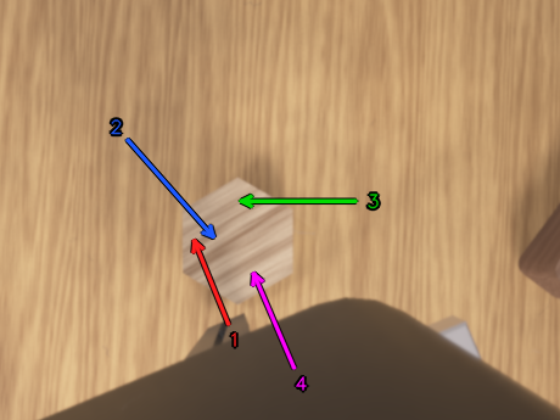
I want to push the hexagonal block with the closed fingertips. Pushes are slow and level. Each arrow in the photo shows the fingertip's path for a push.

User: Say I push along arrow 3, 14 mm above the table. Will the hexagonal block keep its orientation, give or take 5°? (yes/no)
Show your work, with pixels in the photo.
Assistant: The push goes from (355, 201) to (241, 201).
In the photo, it goes mostly left.
The center of mass is at (239, 239).
The push's line passes above the center of mass.
Pushing left, above the center of mass, turns it counterclockwise.
Answer: no
